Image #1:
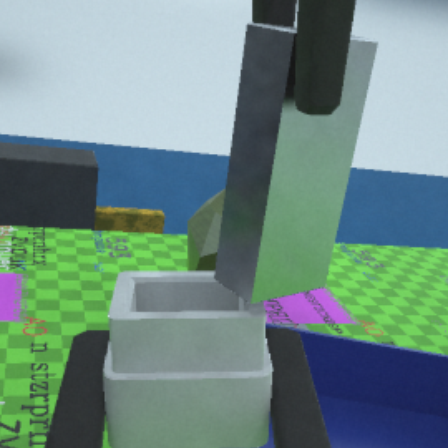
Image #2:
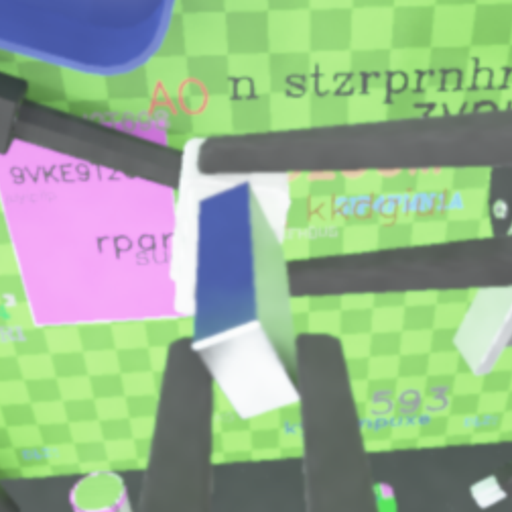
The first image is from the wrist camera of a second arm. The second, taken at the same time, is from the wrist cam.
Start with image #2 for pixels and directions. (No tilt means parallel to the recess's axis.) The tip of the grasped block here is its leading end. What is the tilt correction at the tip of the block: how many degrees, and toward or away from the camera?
6° toward the camera
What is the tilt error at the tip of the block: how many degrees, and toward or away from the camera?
6° away from the camera
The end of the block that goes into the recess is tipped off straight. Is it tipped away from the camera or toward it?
away
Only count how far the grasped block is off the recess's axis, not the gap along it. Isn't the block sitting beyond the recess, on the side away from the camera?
No
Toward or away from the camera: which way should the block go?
Away from the camera
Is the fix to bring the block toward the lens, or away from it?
Away from the lens, 13 mm.
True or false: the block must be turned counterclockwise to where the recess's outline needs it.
False
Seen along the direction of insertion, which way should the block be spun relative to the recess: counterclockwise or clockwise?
It should be spun clockwise.
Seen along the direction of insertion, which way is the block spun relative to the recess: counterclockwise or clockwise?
It's spun counterclockwise.
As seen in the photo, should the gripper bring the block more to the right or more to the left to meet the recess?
It should bring it more to the left.
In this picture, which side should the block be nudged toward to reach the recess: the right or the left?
It should be nudged toward the left.
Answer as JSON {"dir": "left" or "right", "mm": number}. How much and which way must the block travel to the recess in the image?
{"dir": "left", "mm": 3}
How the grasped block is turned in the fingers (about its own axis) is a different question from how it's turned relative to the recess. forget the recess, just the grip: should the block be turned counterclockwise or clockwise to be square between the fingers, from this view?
clockwise
